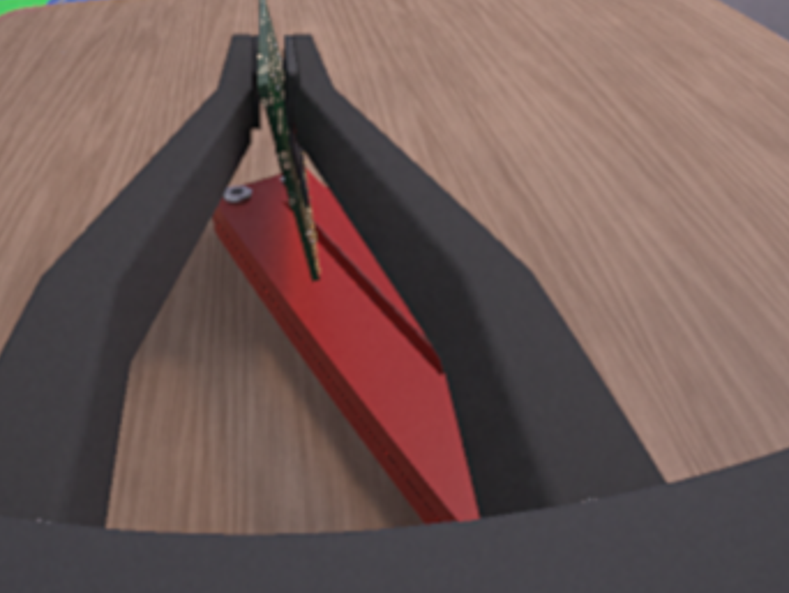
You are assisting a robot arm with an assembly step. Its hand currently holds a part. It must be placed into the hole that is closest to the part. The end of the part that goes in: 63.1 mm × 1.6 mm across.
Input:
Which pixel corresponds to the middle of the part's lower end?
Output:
(306, 196)
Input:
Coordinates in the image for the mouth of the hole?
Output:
(355, 273)
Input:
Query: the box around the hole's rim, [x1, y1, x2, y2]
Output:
[282, 198, 453, 374]
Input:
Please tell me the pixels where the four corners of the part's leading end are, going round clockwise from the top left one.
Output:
(296, 139), (302, 138), (320, 277), (311, 279)
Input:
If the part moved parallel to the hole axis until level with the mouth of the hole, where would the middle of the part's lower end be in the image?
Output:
(308, 232)
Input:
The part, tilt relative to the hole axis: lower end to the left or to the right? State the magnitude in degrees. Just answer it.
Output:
right, 10°
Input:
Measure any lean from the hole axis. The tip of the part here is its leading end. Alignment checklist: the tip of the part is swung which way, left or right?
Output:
right
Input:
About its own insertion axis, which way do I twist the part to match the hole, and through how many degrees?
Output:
Counterclockwise, through 23 degrees.
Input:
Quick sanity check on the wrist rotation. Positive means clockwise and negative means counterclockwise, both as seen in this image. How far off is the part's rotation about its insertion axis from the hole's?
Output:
23°
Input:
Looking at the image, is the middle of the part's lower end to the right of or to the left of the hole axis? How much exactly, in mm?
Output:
left, 10 mm
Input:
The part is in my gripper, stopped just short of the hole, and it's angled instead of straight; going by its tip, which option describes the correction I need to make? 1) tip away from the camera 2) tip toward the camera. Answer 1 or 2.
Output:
1
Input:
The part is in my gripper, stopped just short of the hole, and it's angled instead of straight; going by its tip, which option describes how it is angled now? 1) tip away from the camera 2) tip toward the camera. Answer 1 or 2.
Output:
2
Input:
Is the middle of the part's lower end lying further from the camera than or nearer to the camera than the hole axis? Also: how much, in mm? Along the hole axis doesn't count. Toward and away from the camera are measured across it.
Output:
further, 15 mm
